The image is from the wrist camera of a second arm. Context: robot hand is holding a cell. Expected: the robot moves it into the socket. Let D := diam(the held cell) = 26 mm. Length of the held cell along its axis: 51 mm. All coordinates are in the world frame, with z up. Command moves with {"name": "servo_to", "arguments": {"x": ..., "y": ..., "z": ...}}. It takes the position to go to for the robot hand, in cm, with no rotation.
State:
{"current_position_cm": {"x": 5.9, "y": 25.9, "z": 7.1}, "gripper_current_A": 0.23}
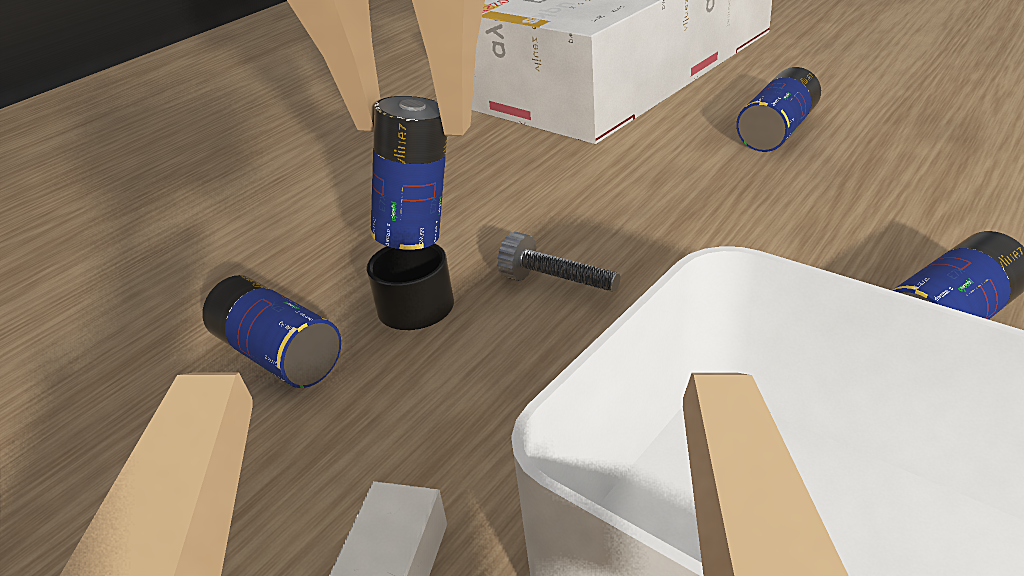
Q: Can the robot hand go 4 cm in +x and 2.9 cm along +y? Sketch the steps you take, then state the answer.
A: Now at {"x": 5.9, "y": 25.9, "z": 7.1}
Move by {"x": 4.0, "y": 2.9, "z": 0.0}
x: 5.9 + 4.0 = 9.9
y: 25.9 + 2.9 = 28.8
z: 7.1 + 0.0 = 7.1
=> {"name": "servo_to", "arguments": {"x": 9.9, "y": 28.8, "z": 7.1}}
